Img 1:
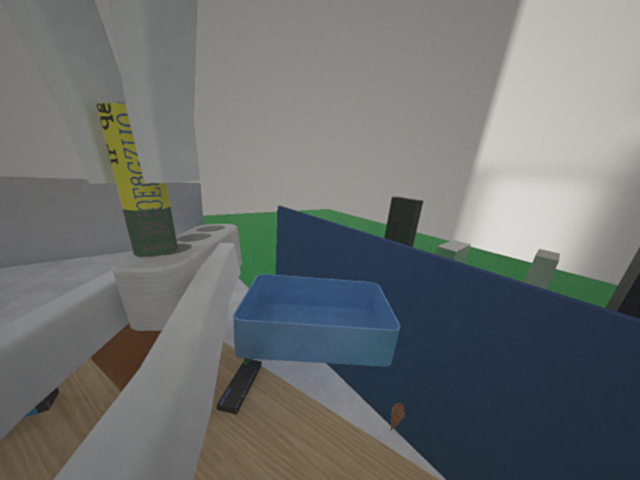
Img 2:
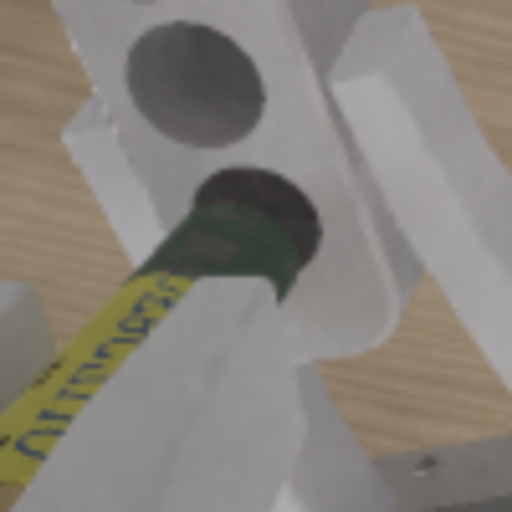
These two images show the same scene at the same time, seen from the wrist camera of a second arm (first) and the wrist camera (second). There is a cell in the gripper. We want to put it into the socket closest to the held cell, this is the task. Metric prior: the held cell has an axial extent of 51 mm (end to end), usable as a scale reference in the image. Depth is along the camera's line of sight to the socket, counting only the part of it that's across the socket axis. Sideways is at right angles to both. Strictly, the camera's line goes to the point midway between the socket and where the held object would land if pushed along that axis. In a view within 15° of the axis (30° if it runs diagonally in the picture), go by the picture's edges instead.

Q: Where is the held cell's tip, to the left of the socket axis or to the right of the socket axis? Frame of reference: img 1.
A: left
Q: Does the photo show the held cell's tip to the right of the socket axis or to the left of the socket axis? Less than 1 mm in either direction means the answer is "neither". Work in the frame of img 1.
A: left
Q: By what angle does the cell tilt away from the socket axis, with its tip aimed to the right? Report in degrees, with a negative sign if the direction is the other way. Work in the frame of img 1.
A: -1.7
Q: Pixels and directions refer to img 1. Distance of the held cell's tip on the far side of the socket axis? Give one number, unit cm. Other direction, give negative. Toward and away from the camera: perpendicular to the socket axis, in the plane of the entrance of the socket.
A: -0.1
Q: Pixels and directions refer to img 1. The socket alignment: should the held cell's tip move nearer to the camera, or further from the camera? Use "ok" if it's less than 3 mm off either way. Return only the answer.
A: ok
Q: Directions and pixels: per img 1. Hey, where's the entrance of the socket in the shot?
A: (171, 249)
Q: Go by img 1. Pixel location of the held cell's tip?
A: (157, 251)
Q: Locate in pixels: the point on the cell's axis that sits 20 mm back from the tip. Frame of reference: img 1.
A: (146, 200)
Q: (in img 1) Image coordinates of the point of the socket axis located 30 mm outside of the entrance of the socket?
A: (154, 173)
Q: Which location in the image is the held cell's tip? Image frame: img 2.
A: (237, 255)
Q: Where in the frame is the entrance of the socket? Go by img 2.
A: (256, 224)
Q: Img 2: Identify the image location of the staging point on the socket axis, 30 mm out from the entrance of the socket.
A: (132, 364)
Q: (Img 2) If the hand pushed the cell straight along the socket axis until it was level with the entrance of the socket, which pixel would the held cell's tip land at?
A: (238, 254)
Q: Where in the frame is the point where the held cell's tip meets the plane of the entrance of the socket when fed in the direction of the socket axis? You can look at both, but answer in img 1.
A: (157, 252)
